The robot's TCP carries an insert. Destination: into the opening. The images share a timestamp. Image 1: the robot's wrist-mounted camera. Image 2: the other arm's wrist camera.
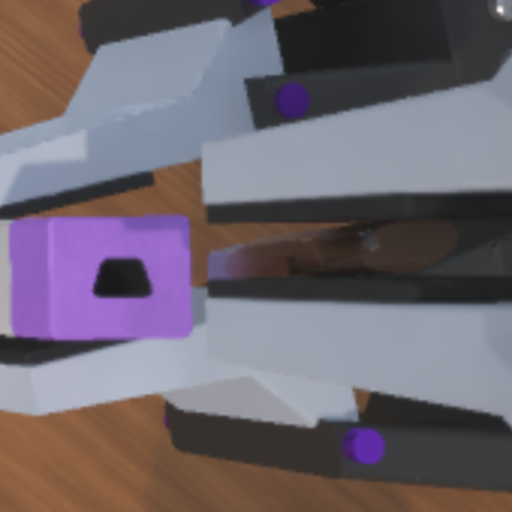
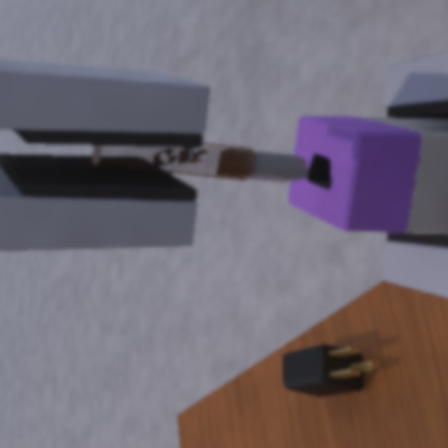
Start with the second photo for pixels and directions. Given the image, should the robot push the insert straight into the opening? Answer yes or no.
No. Tilt the insert's rear end 5 deg down in the image and 7 deg toward the camera, pivoting on its tip. Turn it 16 deg clockwise, as seen from its rear end. Move the insert 7.6 mm away from the camera. Then guide it straight in.
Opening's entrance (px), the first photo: x=122, y=277
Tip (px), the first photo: x=225, y=264
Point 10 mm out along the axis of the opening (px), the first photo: x=183, y=278
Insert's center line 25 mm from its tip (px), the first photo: x=388, y=246
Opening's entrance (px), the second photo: x=319, y=170
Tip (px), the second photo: x=301, y=169
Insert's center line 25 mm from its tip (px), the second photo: x=115, y=150
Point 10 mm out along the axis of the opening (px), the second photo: x=250, y=169
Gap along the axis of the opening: 6.4 mm
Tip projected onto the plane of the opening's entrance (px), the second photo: x=349, y=171
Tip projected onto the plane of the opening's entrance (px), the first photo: x=184, y=264

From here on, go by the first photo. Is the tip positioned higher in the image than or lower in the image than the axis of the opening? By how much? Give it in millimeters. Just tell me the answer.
Higher, 1.6 mm

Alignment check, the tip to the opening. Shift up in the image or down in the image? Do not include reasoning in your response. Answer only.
Down

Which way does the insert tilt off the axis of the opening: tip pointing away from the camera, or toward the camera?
Away
